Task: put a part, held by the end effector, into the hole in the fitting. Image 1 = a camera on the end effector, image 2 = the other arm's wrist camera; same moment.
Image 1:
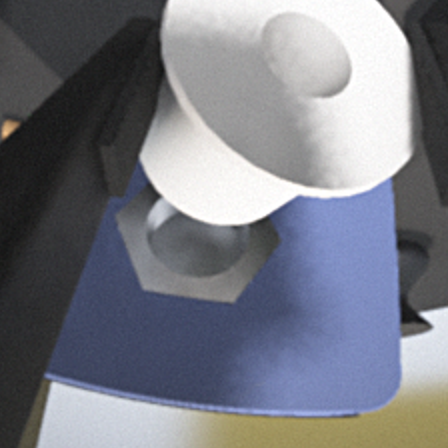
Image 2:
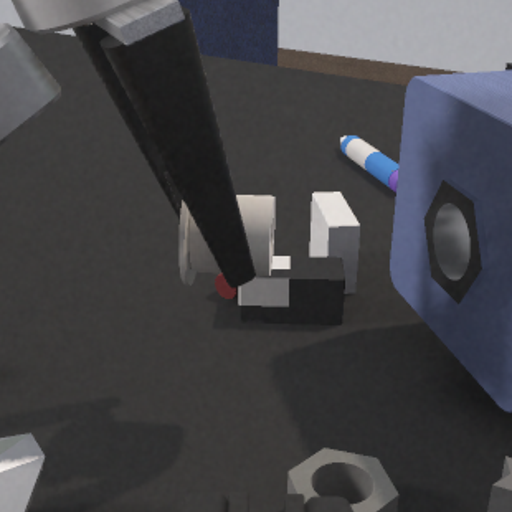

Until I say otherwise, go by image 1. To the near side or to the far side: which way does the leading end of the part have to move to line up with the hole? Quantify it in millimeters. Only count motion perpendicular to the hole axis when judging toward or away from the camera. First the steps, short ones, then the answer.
Image 1: leading end at (218, 145), hole at (197, 230)
Image 2: leading end at (272, 236), hole at (450, 241)
Let g be the gap along the axis, d the offset away from image 1's camera, and s the offset to the right in image 1
s ≈ 2.5 mm
In image 1 it looks 15.6 mm out along the axis: 0.34 g + 0.94 d - 0.02 s = 15.6
In image 2 it looks 62.7 mm out along the axis: 0.89 g + 0.18 d + 0.41 s = 62.7
Solving: g = 71.1 mm, d = -9.1 mm
Answer: far side, 9.1 mm

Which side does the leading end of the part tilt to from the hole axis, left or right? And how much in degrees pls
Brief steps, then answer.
Leading end at (218, 145)
30 mm back along its center line: (303, 58)
If it were straight, that would be at (232, 39)
The difference has a component of 72.4 px right
At about 7.39 px/mm, that's 72.4 / 7.39 = 9.8 mm
Its rear end leans asin(9.8 / 30) = 19° that way, so its leading end points left
Answer: left, 19 deg
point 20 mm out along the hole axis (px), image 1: (199, 206)
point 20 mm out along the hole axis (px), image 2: (402, 246)
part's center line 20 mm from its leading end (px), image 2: (218, 233)
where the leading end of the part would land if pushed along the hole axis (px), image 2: (450, 218)
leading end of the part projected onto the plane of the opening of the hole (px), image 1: (203, 258)

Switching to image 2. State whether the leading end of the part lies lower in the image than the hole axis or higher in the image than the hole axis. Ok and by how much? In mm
higher, 8.8 mm
